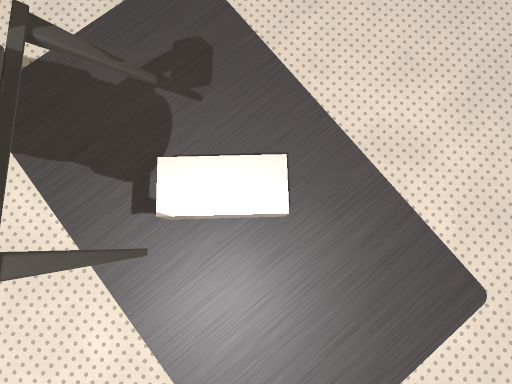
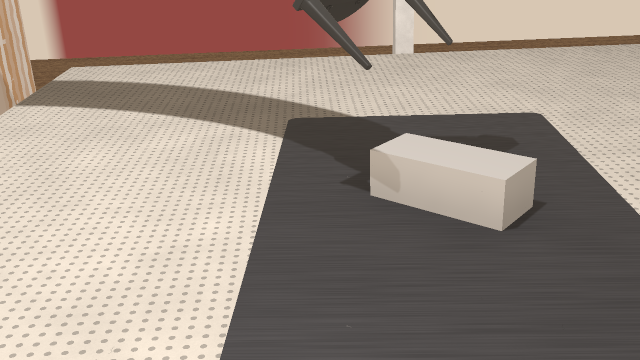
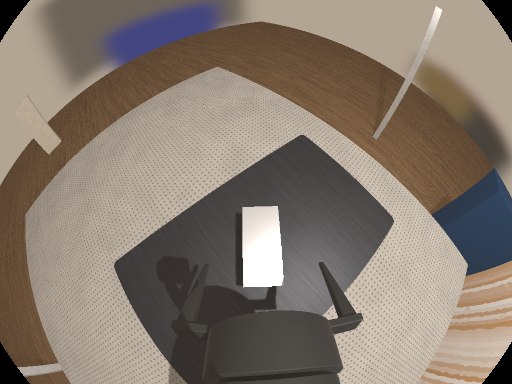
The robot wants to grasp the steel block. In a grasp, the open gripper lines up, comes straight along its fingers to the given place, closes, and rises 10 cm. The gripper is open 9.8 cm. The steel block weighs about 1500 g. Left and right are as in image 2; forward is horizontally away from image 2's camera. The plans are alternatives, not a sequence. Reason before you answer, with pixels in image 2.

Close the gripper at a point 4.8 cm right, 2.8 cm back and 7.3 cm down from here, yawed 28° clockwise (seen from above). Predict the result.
Open fingertips: [422, 174] and [542, 153]
Their height above the table: 3.0 cm
Way in: clear.
The fingers overlap it by 1.2 cm from their tips.
They meet a corner or a slope.
That's too steep for friction to hold.
Answer: It slips out of the fingers as they lift.

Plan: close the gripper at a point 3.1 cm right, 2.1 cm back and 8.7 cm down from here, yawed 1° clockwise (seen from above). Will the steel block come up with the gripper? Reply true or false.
Open fingertips: [419, 199] and [491, 160]
Their height above the table: 1.6 cm
Way in: clear.
The fingers overlap it by 3.3 cm from their tips.
Width at the pads: 4.8 cm
Once gripped, the pads press on it head-on.
Weight: about 1500 g
Center of mass: [449, 177]
The pads can hold that.
Answer: true

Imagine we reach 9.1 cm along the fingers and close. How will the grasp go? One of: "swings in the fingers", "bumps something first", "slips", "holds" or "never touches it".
Open fingertips: [461, 173] and [530, 133]
Their height above the table: 4.5 cm
Way in: clear.
Between the pads: nothing. They close 0.9 cm to the side of it.
Answer: never touches it

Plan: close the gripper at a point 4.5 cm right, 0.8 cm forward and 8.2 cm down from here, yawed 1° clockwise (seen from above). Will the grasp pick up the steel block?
Open fingertips: [433, 176] and [501, 141]
Their height above the table: 2.1 cm
Way in: a finger hits the steel block at [409, 153].
Answer: No

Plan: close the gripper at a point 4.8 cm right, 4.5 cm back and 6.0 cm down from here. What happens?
Open fingertips: [453, 175] and [523, 135]
Their height above the table: 4.3 cm
Way in: clear.
Between the pads: nothing. They close 0.7 cm to the side of it.
Answer: The fingers miss it, and close on air.

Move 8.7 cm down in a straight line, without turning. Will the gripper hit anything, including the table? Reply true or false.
Path of the gripper's tip: [413, 54] to [411, 170]
Height above the table: 10.3 cm to 1.6 cm
Nothing is in the way.
Answer: false

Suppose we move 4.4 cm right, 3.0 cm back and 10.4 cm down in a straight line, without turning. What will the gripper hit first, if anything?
Path of the gripper's tip: [413, 54] to [477, 204]
Height above the table: 10.3 cm to -0.1 cm
After 10.5 cm, the body of the gripper hits the steel block at [406, 133].
Answer: The steel block
